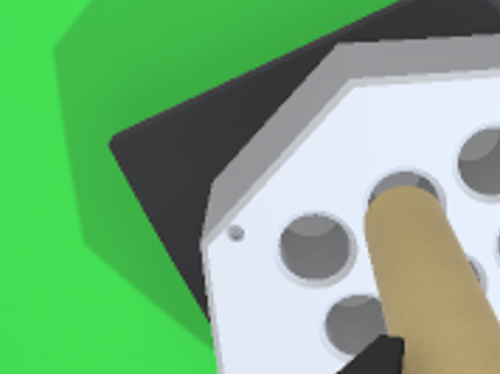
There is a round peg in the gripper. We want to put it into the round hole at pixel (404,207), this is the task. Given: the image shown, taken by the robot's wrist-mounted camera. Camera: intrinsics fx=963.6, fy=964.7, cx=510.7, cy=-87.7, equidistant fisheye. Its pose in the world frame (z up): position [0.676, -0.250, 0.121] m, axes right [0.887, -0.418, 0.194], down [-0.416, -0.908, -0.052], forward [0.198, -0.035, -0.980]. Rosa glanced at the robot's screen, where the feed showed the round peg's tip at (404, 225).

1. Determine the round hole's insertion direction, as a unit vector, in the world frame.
[0.00, 0.10, -1.00]

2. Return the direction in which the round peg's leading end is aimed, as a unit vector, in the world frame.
[0.01, 0.09, -1.00]

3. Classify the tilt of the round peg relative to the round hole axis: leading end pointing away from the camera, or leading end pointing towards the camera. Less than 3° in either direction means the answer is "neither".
neither

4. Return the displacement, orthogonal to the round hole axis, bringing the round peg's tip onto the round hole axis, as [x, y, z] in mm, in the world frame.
[0.2, -12.2, -1.2]

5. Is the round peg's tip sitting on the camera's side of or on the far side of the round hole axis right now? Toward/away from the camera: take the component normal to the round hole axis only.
Camera's side

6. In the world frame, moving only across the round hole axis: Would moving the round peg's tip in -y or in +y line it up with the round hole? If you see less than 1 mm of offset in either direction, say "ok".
-y
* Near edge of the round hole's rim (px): (392, 175)
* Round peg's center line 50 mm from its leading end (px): (441, 325)
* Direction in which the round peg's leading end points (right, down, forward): [-0.23, -0.04, 0.97]
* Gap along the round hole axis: 42.3 mm
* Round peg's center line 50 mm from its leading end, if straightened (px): (443, 325)
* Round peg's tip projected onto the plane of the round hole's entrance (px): (383, 168)
